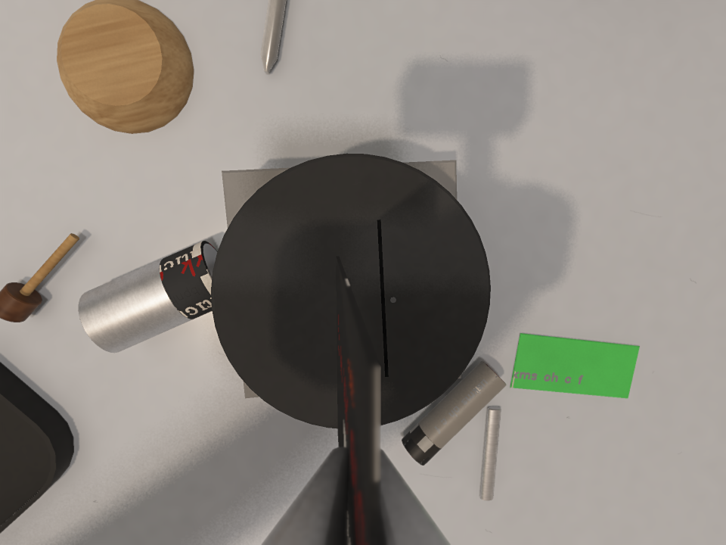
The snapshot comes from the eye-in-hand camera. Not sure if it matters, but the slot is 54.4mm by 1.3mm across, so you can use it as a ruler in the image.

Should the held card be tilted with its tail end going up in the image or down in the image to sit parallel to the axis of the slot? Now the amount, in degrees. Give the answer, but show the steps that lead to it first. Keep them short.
Tip at (338, 348)
50 mm back along its center line: (348, 441)
If it were straight, that would be at (348, 441)
The difference has a component of 0.0 px up in the image
At about 5.43 px/mm, that's 0.0 / 5.43 = 0.0 mm
Its tail end leans asin(0.0 / 50) = 0° that way
So: 0 degrees

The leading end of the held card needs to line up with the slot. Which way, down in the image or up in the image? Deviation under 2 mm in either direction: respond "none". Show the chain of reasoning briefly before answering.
Tip at (338, 348), slot at (383, 300)
Gap along the axis ≈ 18.8 mm
Pushed straight in, it lands at (336, 330)
Its miss has a component of 28.7 px down in the image
Scale that way ≈ 2.88 px/mm
Offset = 28.7 / 2.88 = 10.0 mm
So: Up

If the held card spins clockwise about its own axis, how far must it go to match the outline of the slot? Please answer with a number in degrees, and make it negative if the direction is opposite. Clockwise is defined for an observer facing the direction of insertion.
-3

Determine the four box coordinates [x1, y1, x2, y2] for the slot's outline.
[377, 222, 388, 374]

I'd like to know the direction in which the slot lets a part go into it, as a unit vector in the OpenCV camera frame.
[-0.09, -0.14, 0.99]

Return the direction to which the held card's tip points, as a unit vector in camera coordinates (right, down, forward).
[-0.09, -0.14, 0.99]

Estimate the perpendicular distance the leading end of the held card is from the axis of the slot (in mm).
18.7 mm
